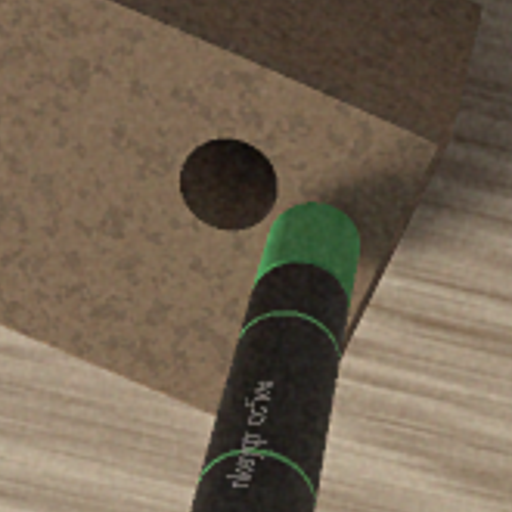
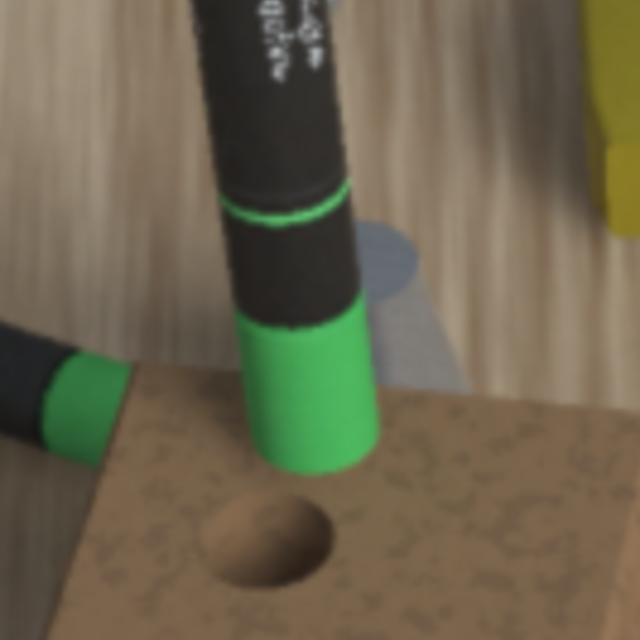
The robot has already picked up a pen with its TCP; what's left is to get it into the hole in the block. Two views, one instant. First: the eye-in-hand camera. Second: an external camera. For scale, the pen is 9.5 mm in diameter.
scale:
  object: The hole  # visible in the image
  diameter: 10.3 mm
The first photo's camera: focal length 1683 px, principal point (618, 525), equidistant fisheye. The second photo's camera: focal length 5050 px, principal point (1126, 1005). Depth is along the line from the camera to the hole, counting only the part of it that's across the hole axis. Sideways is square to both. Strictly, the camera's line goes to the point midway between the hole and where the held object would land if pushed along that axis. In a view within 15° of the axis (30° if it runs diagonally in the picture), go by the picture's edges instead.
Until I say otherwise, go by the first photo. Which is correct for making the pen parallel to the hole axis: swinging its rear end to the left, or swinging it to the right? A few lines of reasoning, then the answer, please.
Leading end at (314, 240)
30 mm back along its center line: (280, 388)
If it were straight, that would be at (262, 389)
The difference has a component of 16.1 px to the right
At about 11.44 px/mm, that's 16.1 / 11.44 = 1.4 mm
Its rear end leans asin(1.4 / 30) = 3° that way, so its leading end points to the left
=> Left

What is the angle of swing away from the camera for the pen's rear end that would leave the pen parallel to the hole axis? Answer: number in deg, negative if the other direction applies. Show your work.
Leading end at (314, 240)
30 mm back along its center line: (280, 388)
If it were straight, that would be at (262, 389)
The difference has a component of 7.0 px nearer to the camera
At about 9.78 px/mm, that's 7.0 / 9.78 = 0.7 mm
Its rear end leans asin(0.7 / 30) = 1° that way, so its leading end points further from the camera
=> 1

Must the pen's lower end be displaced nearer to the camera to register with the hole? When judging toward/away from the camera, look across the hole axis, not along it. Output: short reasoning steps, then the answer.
The first photo: leading end at (314, 240), hole at (228, 185)
The second photo: leading end at (316, 441), hole at (265, 540)
Let g be the gap along the axis, d the offset away from the first photo's camera, and s the offset to the right in the first photo
s ≈ 10.4 mm
In the first photo it looks 1.2 mm out along the axis: 0.44 g + 0.89 d - 0.06 s = 1.2
In the second photo it looks 6.9 mm out along the axis: 0.71 g - 0.2 d + 0.67 s = 6.9
Solving: g = 0.4 mm, d = 1.8 mm
=> Yes

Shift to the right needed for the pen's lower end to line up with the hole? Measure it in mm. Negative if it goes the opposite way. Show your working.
Leading end at (314, 240), hole at (228, 185)
Gap along the axis ≈ 0.3 mm
Pushed straight in, it lands at (315, 239)
Its miss has a component of 101.4 px to the right
Scale that way ≈ 9.74 px/mm
Offset = 101.4 / 9.74 = 10.4 mm
=> -10.4
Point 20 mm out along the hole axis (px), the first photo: (185, 272)
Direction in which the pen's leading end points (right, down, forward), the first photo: [-0.06, -0.57, 0.82]
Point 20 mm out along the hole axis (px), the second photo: (239, 340)
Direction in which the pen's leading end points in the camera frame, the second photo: [-0.02, 0.68, 0.74]
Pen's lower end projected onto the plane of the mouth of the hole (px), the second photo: (317, 445)
